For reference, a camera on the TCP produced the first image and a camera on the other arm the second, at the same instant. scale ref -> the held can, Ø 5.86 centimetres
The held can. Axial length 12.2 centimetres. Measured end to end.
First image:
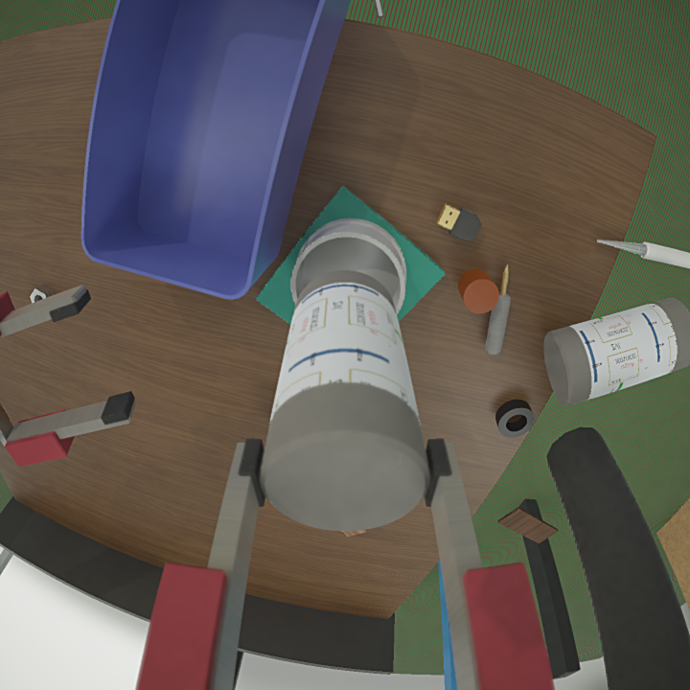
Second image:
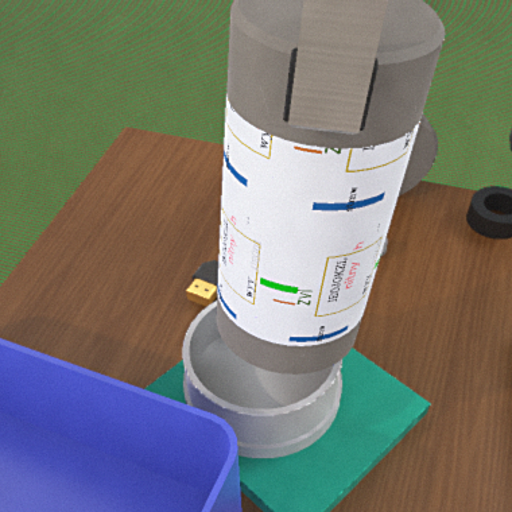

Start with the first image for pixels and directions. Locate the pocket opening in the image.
(347, 288)
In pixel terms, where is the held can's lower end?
(345, 315)
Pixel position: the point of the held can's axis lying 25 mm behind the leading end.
(345, 338)
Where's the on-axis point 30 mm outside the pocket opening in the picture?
(343, 308)
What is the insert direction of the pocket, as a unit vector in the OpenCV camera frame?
[0.09, -0.49, 0.87]
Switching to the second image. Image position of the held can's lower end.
(286, 323)
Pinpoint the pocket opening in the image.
(262, 347)
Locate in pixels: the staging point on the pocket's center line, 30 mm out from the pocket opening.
(262, 301)
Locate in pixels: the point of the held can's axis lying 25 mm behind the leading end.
(293, 278)
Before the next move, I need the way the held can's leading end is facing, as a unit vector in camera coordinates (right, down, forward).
[-0.06, 0.66, 0.75]
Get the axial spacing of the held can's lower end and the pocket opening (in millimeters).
17.4
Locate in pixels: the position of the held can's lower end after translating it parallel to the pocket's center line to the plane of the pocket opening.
(284, 349)
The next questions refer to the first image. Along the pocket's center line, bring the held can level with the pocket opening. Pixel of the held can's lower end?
(347, 303)
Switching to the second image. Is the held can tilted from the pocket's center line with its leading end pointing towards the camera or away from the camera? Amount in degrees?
5° towards
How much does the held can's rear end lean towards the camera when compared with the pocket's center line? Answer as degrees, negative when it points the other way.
-5
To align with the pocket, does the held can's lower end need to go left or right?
Left
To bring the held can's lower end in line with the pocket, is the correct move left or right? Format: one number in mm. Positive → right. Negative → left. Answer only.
-10.0
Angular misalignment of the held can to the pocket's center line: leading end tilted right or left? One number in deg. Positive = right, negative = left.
-5
